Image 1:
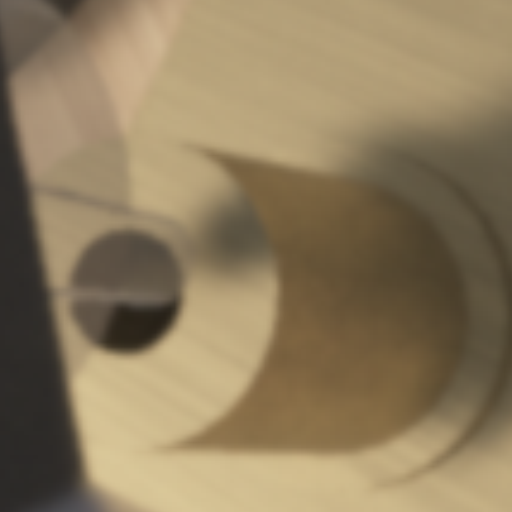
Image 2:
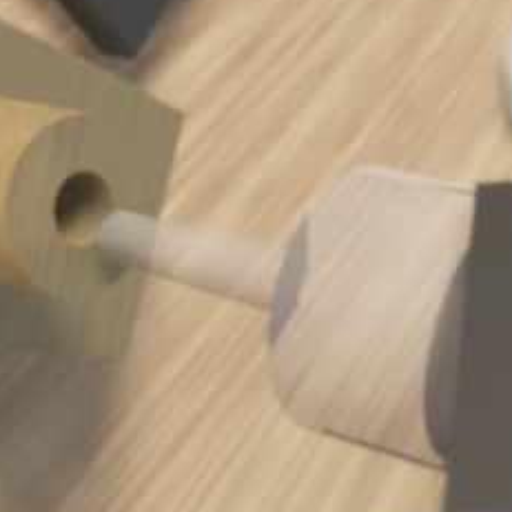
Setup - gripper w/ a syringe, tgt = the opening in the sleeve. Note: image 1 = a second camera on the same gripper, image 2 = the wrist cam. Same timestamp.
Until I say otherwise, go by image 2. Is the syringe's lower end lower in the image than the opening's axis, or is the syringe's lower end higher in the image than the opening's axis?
lower

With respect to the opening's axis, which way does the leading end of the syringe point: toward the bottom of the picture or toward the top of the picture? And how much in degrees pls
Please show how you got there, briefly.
Leading end at (117, 236)
30 mm back along its center line: (417, 319)
If it were straight, that would be at (416, 303)
The difference has a component of 15.6 px toward the bottom of the picture
At about 12.51 px/mm, that's 15.6 / 12.51 = 1.2 mm
Its back end leans asin(1.2 / 30) = 2° that way, so its leading end points toward the top of the picture
Answer: up, 2 deg

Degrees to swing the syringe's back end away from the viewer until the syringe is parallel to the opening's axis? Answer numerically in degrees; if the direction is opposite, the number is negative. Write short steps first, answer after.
If it were straight, the syringe would be seen about 48° from end-on
It's seen about 49° from end-on
Its back end leans 49 - 48 = 1° away from the viewer, so its leading end points toward the viewer
Answer: -1

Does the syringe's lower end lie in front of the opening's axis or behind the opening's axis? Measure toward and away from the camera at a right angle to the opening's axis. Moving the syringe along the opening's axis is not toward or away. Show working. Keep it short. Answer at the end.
Image 2: leading end at (117, 236), opening at (83, 208)
Image 1: leading end at (152, 258), opening at (125, 292)
Let g be the gap along the axis, d the offset away from image 2's camera, and s the offset downward in image 2
s ≈ 1.7 mm
In image 2 it looks 3.1 mm out along the axis: 0.72 g + 0.7 d - 0.01 s = 3.1
In image 1 it looks -1.8 mm across the axis (down is positive): -0.95 d + 0.31 s = -1.8
Solving: g = 1.9 mm, d = 2.4 mm
Answer: behind
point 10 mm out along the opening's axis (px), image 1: (15, 279)
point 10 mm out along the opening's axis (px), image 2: (177, 228)
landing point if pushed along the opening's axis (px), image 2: (101, 232)
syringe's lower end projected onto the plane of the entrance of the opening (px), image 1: (172, 261)
